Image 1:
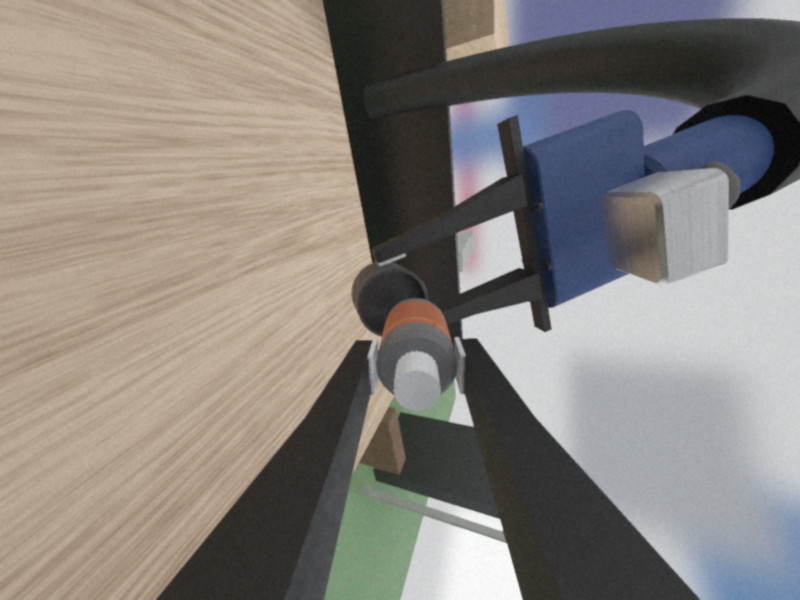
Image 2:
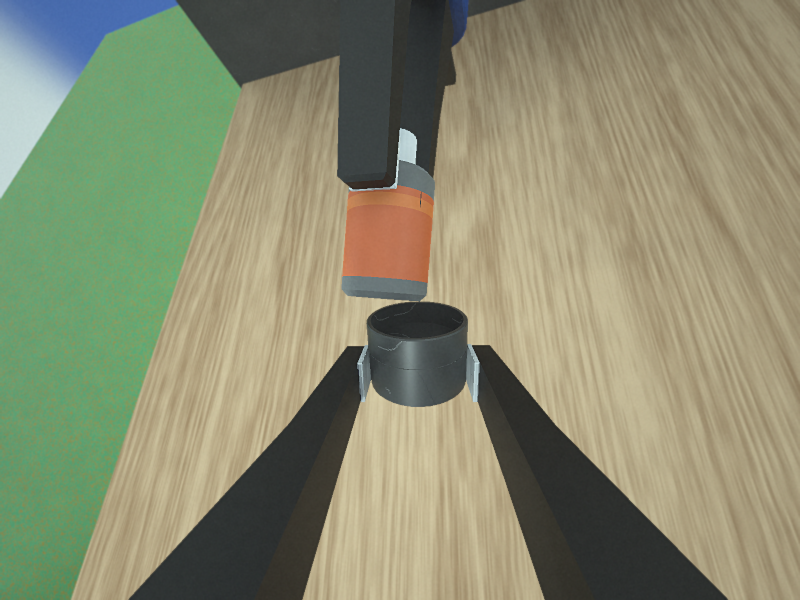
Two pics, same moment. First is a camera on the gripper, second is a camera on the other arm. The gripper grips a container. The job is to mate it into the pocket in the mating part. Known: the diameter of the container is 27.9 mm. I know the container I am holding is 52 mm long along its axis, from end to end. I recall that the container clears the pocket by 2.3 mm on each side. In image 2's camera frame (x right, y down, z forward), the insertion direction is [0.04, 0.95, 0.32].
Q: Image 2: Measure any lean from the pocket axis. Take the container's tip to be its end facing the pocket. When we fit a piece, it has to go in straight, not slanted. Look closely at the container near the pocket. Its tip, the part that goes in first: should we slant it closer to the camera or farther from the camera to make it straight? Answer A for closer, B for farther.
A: B
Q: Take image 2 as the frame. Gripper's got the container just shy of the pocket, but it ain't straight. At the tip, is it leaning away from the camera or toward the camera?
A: Toward
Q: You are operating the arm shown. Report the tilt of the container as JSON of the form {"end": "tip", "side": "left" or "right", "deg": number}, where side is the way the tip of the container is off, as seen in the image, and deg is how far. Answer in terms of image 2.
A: {"end": "tip", "side": "left", "deg": 7}
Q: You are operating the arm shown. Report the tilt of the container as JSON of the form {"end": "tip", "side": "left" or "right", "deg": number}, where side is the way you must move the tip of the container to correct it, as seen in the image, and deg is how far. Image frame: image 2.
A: {"end": "tip", "side": "right", "deg": 7}
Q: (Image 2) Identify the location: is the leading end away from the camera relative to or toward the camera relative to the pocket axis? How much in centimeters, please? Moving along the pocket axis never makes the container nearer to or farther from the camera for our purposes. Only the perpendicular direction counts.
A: Toward, 0.4 cm
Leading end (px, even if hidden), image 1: (415, 325)
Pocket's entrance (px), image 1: (394, 304)
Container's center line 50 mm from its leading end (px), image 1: (416, 387)
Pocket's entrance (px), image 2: (416, 317)
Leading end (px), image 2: (383, 298)
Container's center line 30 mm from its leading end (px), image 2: (390, 207)
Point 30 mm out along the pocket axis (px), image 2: (414, 230)
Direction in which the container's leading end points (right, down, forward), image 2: [-0.08, 1.00, 0.01]
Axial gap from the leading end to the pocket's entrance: 0.9 cm
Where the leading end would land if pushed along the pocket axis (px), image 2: (385, 323)
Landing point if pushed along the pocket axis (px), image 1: (409, 319)
